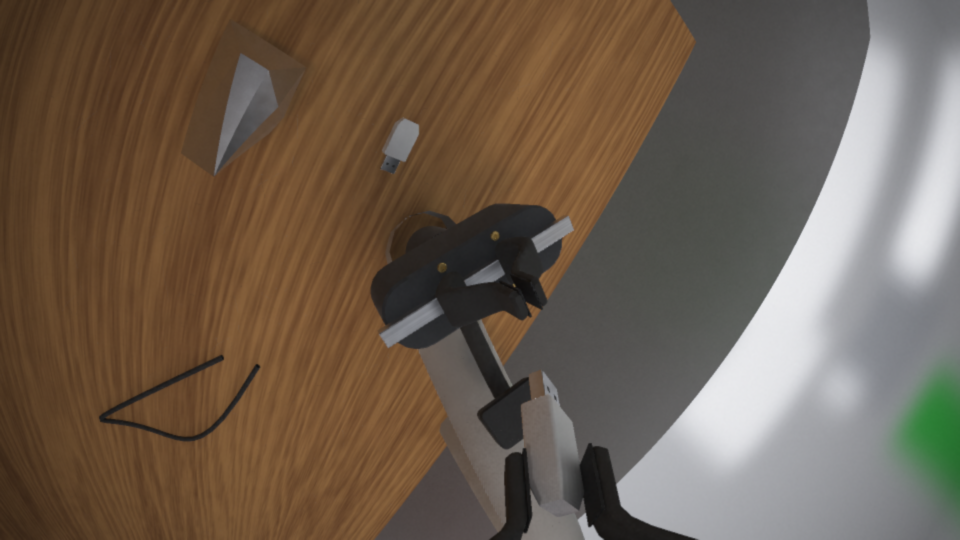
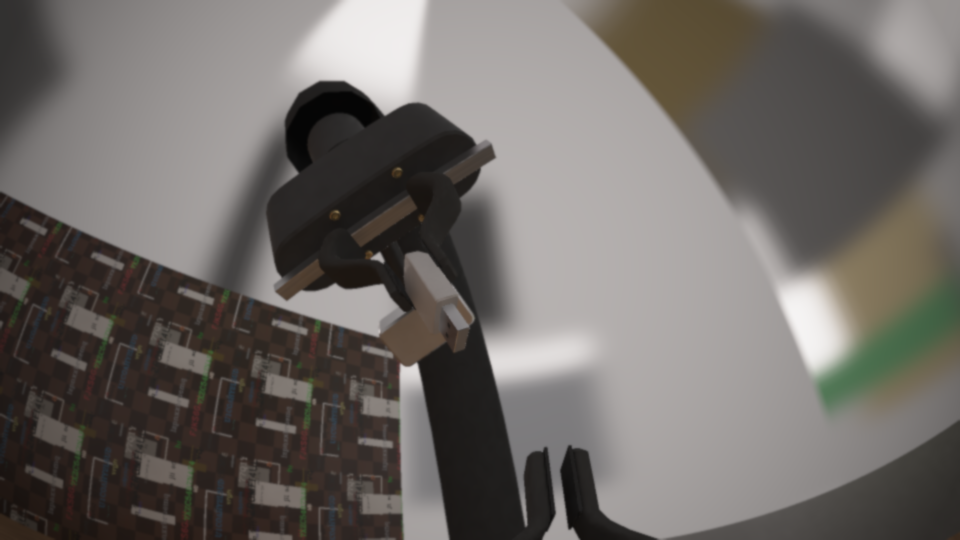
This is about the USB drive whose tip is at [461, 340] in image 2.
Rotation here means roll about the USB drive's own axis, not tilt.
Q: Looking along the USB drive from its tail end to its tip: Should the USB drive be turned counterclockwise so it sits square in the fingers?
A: no
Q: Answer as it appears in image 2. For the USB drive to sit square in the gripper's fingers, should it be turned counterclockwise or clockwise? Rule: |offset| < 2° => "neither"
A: counterclockwise
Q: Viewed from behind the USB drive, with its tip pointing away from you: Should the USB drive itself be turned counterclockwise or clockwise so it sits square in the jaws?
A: clockwise
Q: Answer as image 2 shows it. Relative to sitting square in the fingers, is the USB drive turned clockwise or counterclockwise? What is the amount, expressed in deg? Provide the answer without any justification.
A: clockwise, 30°
